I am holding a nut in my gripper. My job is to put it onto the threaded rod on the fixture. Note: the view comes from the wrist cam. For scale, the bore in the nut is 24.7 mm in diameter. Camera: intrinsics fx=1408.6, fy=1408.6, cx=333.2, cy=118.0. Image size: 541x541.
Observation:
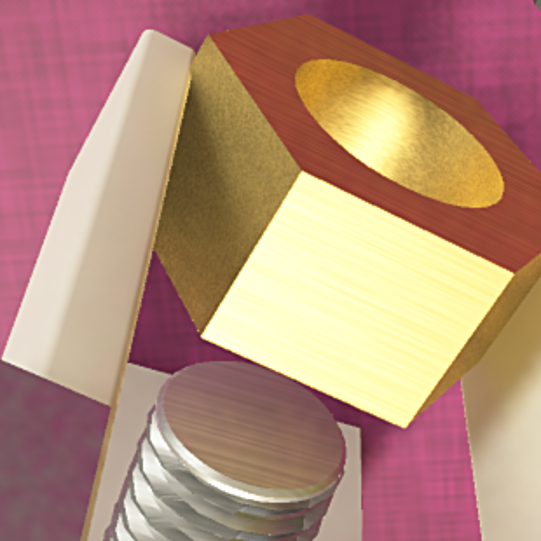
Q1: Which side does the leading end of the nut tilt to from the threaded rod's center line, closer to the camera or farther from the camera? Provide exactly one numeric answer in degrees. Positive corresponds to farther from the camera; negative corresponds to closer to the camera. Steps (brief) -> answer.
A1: If it were straight, the nut would be seen about 59° from end-on
It's seen about 62° from end-on
Its back end leans 62 - 59 = 3° farther from the camera, so its leading end points closer to the camera
Final answer: -3

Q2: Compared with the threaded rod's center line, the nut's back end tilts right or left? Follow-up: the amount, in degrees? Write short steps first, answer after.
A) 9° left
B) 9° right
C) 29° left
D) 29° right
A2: Leading end at (307, 278)
20 mm back along its center line: (398, 133)
If it were straight, that would be at (369, 121)
The difference has a component of 31.4 px right
At about 9.73 px/mm, that's 31.4 / 9.73 = 3.2 mm
Its back end leans asin(3.2 / 20) = 9° that way, so its leading end points left
Final answer: B

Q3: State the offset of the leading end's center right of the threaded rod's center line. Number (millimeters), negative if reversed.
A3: -0.5
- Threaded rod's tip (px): (254, 421)
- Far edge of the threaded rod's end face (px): (274, 371)
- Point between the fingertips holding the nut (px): (333, 207)
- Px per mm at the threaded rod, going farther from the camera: 5.3
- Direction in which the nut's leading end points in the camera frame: [-0.48, 0.79, 0.38]
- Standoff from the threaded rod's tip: 21.1 mm
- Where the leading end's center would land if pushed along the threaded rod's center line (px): (247, 426)
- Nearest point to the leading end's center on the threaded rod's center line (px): (313, 274)
